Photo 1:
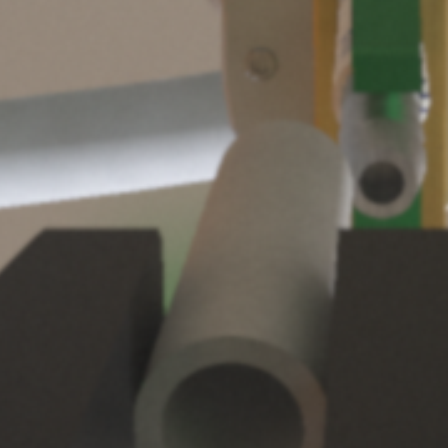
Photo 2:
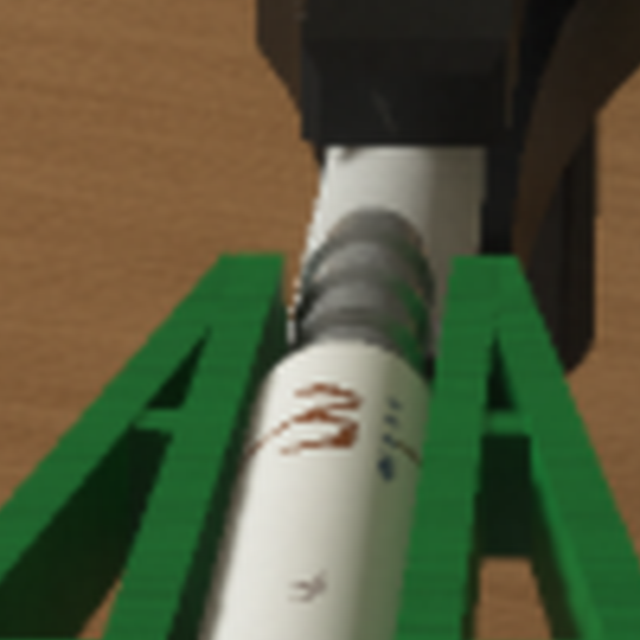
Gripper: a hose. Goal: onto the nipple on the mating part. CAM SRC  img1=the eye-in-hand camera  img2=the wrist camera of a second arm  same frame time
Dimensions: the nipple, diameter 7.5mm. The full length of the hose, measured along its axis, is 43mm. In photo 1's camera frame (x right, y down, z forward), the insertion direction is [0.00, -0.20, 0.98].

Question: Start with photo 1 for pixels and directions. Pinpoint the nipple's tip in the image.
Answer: (381, 183)
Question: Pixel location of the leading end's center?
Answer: (284, 184)
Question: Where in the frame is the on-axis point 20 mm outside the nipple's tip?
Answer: (383, 275)
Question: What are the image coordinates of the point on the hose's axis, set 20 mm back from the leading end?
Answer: (264, 276)
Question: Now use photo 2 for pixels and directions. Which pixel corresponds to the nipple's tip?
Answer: (372, 256)
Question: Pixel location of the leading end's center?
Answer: (372, 384)
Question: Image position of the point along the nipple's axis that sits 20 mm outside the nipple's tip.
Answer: (390, 149)
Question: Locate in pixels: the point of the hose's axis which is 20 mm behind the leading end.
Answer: (390, 270)
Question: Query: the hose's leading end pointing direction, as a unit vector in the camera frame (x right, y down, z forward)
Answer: [0.03, 0.22, -0.97]
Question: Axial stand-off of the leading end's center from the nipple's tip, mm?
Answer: 0.2 mm
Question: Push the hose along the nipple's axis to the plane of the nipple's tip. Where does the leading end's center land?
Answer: (372, 385)
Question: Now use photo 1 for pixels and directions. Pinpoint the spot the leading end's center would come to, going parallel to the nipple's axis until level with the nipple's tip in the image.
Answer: (284, 183)
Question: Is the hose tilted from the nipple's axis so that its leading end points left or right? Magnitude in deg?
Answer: 1 deg right
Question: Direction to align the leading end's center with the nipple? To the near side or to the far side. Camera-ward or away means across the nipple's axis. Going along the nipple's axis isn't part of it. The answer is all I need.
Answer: near side
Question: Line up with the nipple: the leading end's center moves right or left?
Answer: right
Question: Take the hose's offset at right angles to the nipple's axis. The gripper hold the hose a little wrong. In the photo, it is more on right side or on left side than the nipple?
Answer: Left side
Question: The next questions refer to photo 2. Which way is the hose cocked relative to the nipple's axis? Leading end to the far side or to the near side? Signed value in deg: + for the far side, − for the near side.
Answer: -1
